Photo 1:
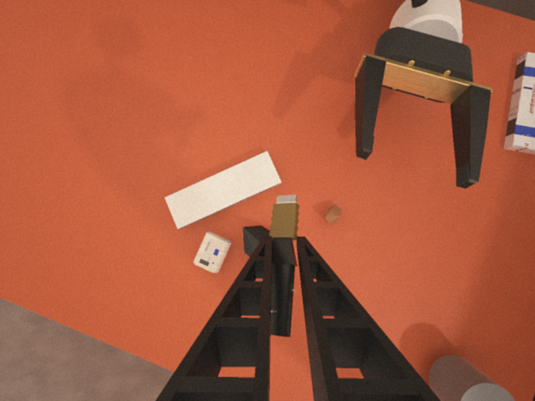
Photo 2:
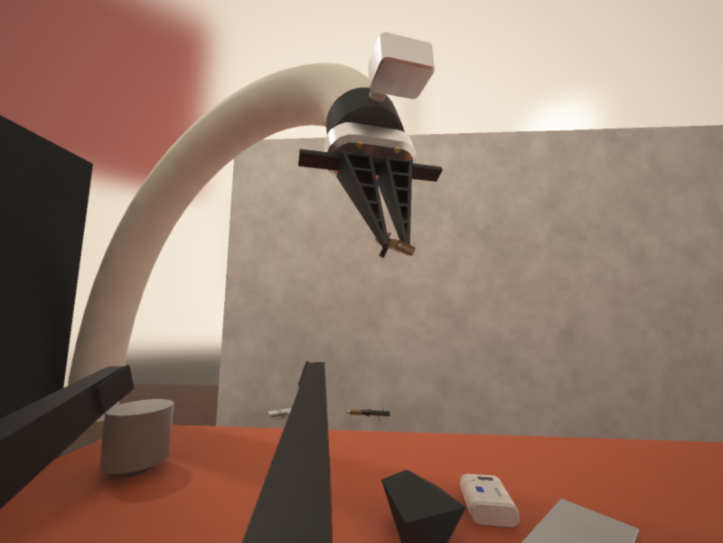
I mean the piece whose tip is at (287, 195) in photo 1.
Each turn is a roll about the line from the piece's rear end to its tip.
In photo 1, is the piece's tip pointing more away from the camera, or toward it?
Away
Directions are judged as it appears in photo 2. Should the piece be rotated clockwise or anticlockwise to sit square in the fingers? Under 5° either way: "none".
Anticlockwise
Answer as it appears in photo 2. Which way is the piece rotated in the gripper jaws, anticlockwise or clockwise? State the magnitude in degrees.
Clockwise, 22°
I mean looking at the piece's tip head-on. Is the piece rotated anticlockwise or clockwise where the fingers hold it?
Clockwise
